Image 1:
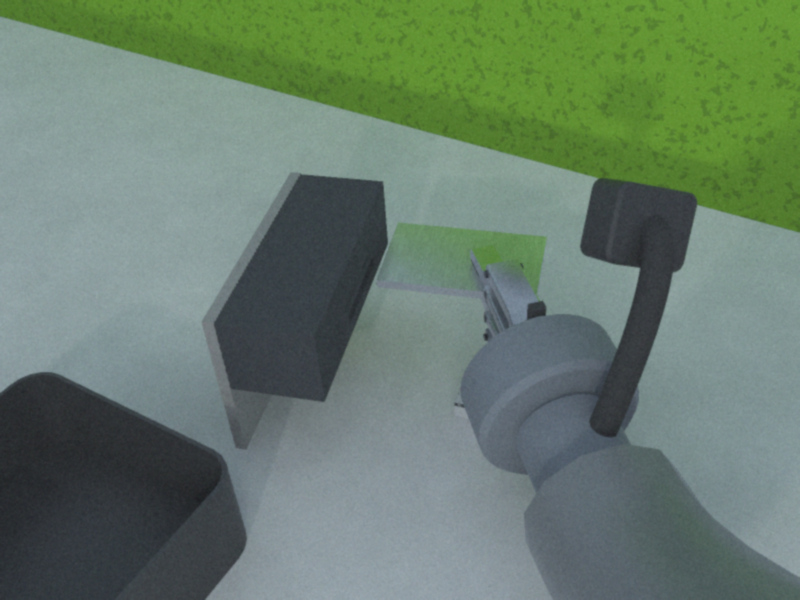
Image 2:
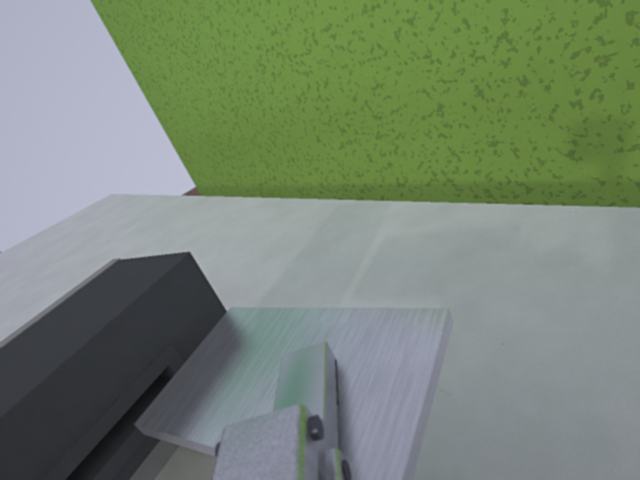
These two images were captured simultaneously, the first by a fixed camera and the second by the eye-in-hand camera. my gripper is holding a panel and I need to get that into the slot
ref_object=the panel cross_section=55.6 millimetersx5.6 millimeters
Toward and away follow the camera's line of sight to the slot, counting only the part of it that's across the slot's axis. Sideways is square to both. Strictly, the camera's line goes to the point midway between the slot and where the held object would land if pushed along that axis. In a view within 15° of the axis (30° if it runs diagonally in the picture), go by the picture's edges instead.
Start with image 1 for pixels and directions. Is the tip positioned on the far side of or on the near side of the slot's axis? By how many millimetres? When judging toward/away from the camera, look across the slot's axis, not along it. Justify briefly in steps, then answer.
Image 1: tip at (387, 253), slot at (362, 287)
Image 2: tip at (192, 363), slot at (114, 439)
Let g be the gap along the axis, d the offset away from image 1's camera, and s the offset downward in image 1
s ≈ -21.9 mm
In image 1 it looks 13.0 mm out along the axis: 0.97 g + 0.25 d + 0.01 s = 13.0
In image 2 it looks 12.7 mm out along the axis: 0.55 g + 0.72 d + 0.42 s = 12.7
Solving: g = 7.2 mm, d = 24.9 mm
=> Far side, 24.9 mm
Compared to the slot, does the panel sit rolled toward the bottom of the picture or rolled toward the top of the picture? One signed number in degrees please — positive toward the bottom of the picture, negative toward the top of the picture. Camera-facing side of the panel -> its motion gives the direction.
+2
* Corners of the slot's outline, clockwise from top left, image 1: (374, 252), (375, 262), (349, 325), (348, 315)
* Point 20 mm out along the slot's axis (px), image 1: (395, 291)
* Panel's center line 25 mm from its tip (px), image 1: (428, 257)
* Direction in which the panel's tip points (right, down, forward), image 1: [-0.97, -0.11, 0.21]
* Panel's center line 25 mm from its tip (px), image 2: (238, 369)
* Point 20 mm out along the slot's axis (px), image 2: (149, 451)
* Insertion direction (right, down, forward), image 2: [-0.82, 0.09, 0.56]
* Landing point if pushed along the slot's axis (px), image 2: (180, 361)
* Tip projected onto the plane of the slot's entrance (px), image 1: (376, 252)
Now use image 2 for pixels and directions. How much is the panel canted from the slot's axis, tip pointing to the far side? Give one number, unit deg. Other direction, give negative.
0
